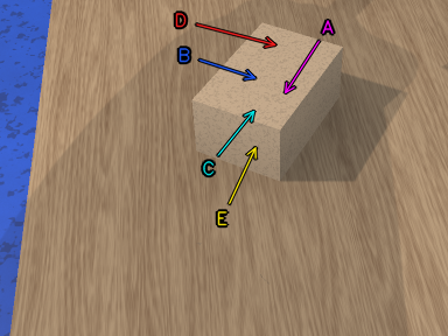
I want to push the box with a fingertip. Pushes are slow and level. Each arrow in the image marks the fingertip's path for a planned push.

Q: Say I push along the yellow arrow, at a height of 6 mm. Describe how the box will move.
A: It slides along with almost no turn.
